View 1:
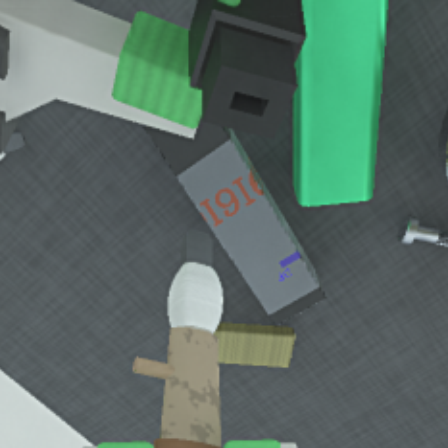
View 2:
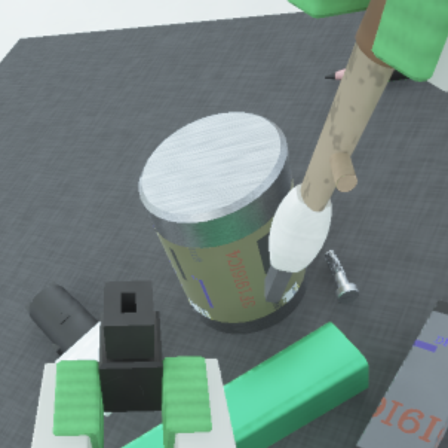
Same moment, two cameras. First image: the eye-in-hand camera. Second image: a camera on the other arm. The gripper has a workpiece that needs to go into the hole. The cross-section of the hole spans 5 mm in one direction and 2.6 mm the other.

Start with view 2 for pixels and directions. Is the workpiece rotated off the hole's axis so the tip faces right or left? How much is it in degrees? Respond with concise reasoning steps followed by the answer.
Tip at [269, 295]
30 mm back along its center line: [345, 120]
If it were straight, that would be at [311, 120]
The difference has a component of 35.6 px right
At about 8.25 px/mm, that's 35.6 / 8.25 = 4.3 mm
Its back end leans asin(4.3 / 30) = 8° that way, so its tip points left
Final answer: 8° left

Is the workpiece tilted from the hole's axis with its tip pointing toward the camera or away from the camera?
toward

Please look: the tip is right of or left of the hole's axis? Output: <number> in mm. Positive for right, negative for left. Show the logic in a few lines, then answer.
Tip at [269, 295], hole at [128, 302]
Gap along the axis ≈ 0.8 mm
Pushed straight in, it lands at [269, 298]
Its miss has a component of 139.6 px right
Scale that way ≈ 5.87 px/mm
Offset = 139.6 / 5.87 = 23.8 mm
Final answer: +23.8

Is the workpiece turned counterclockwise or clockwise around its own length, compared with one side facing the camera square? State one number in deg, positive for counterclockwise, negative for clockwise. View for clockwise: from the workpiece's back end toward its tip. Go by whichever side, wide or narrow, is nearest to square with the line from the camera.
+18
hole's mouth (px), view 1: [248, 104]
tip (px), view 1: [197, 234]
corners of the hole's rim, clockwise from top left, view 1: [235, 91], [269, 100], [262, 116], [228, 108]
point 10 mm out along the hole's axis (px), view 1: [252, 153]
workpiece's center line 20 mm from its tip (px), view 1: [194, 338]
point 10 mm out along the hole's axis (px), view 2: [126, 256]
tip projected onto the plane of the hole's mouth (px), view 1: [197, 230]

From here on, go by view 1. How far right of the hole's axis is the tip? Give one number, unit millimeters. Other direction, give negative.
-8.6

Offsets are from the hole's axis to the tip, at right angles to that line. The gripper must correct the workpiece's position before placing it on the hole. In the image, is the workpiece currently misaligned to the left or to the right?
To the left

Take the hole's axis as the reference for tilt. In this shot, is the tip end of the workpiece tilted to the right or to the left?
It's tilted to the right.

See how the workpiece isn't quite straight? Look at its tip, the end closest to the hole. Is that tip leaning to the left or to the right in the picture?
Right
